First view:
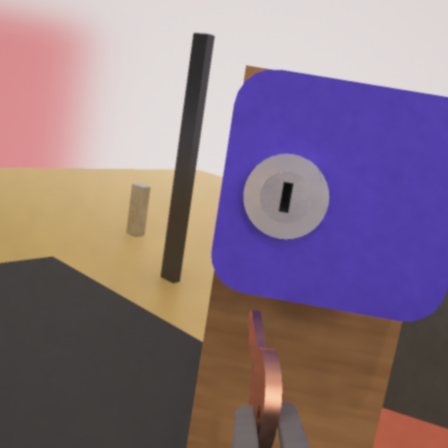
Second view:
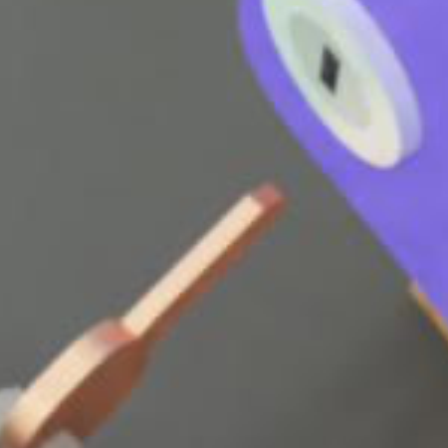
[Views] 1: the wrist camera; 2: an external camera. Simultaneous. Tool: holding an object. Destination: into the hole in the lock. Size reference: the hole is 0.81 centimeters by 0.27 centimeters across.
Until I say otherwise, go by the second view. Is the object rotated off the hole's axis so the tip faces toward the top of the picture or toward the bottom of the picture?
Up

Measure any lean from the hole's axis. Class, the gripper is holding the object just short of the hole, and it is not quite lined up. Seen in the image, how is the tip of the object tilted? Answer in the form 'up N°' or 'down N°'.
up 12°

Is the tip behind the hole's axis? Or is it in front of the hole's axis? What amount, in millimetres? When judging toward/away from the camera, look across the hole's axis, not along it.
Behind, 32.8 mm

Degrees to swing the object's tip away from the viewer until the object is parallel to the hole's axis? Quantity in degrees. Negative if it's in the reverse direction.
+6

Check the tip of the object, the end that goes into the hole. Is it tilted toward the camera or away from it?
Toward the camera

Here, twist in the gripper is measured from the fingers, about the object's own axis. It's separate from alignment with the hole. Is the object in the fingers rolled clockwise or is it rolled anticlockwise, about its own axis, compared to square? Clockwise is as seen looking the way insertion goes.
Clockwise
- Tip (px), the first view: (253, 316)
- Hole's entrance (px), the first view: (286, 197)
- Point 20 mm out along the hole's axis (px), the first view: (285, 212)
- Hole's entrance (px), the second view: (329, 70)
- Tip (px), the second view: (276, 193)
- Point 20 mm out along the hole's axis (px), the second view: (166, 174)
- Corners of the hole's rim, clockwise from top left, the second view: (324, 42), (341, 62), (335, 98), (319, 78)
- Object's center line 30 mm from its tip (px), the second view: (85, 386)
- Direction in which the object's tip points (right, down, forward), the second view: [0.71, -0.70, 0.11]
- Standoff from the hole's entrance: 1.9 mm
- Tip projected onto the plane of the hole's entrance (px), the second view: (290, 184)
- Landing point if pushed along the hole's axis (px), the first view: (253, 314)

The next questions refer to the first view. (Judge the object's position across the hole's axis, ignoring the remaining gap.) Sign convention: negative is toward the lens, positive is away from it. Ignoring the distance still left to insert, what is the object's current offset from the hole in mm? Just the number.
33.4

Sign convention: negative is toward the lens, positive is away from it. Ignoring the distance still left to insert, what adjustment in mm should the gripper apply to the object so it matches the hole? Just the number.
-33.4
